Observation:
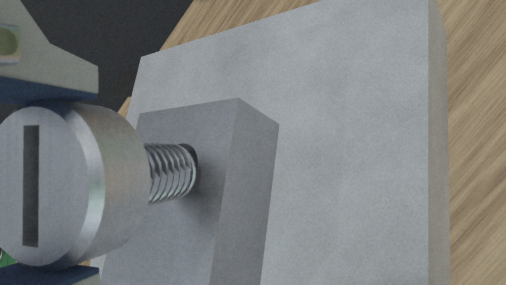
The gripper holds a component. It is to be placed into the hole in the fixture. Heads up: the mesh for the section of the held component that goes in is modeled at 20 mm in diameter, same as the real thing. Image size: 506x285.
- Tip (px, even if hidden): (173, 171)
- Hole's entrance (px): (177, 169)
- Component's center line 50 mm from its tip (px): (37, 185)
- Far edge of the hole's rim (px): (161, 164)
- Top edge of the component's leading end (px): (178, 146)
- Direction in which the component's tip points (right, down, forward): [0.38, 0.02, 0.92]
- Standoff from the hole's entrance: 5.2 mm
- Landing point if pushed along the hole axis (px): (184, 174)
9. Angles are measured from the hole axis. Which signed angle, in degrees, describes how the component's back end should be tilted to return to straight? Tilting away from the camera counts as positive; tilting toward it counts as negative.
+17°
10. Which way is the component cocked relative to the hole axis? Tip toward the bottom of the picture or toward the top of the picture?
Up
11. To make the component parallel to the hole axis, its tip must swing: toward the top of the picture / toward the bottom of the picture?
Down
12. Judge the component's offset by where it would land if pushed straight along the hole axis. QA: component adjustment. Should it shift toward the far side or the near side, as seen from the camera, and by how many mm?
Far side, 4.3 mm
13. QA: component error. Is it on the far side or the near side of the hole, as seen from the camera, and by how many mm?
Near side, 4.3 mm
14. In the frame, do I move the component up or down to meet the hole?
up
